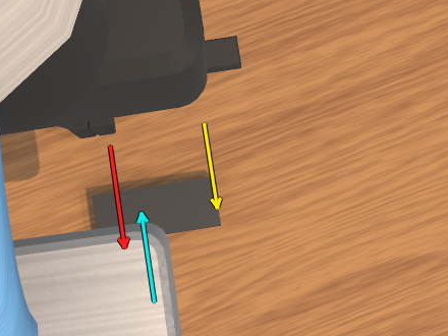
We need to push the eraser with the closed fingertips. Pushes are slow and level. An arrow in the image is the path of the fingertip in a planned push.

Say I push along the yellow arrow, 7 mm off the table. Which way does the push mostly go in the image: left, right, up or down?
down

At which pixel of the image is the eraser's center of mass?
(157, 210)

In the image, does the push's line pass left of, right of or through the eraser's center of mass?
Right of it

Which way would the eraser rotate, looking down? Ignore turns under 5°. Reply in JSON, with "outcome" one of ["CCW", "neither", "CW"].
{"outcome": "CW"}
